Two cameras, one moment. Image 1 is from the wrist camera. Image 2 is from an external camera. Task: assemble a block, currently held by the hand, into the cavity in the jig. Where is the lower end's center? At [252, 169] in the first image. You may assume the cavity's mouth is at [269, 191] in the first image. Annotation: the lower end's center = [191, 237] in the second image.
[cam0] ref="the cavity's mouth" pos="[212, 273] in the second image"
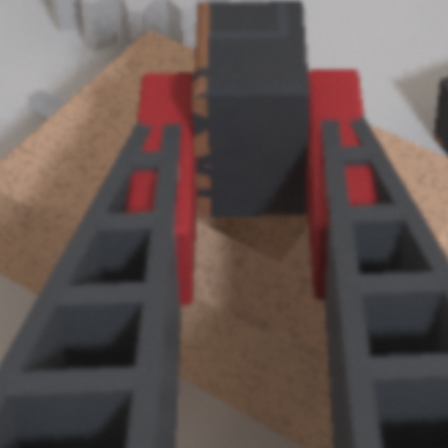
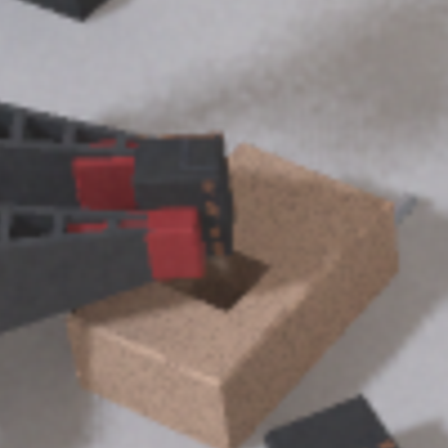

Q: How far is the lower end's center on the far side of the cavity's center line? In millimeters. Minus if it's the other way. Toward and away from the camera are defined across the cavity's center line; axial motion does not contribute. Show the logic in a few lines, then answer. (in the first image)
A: The first image: lower end at [252, 169], cavity at [269, 191]
The second image: lower end at [191, 237], cavity at [212, 273]
Let g be the gap along the axis, d the offset away from the first image's camera, and s the offset to the right in the first image
s ≈ -2.5 mm
In the first image it looks 2.9 mm out along the axis: 0.67 g + 0.74 d + 0.01 s = 2.9
In the second image it looks -3.2 mm across the axis (right is positive): 0.99 d - 0.16 s = -3.2
Solving: g = 8.4 mm, d = -3.6 mm
Answer: -3.6

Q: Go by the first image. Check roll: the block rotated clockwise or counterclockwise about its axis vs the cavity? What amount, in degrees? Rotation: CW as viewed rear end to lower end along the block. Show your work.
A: Across its lower end, its midline runs from [206, 171] to [297, 168]
Matched to the cavity, that would run from [214, 152] to [290, 187]
So it's rolled about 34° counterclockwise
Answer: 34° counterclockwise

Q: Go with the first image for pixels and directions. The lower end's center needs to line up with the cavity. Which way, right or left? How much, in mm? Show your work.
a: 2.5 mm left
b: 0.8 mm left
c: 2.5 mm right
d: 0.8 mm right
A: Lower end at [252, 169], cavity at [269, 191]
Gap along the axis ≈ 8.3 mm
Pushed straight in, it lands at [252, 211]
Its miss has a component of 17.1 px left
Scale that way ≈ 6.95 px/mm
Offset = 17.1 / 6.95 = 2.5 mm
Answer: c

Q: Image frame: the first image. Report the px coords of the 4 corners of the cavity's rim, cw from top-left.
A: [260, 128], [351, 169], [279, 263], [183, 214]

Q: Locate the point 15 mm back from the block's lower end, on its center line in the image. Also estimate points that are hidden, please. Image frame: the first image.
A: [251, 88]

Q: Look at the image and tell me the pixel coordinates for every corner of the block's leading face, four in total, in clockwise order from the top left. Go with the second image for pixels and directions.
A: [154, 218], [231, 214], [228, 255], [150, 259]

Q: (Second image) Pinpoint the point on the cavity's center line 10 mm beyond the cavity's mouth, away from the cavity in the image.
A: [206, 238]

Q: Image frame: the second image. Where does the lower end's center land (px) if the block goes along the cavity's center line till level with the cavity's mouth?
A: [195, 265]
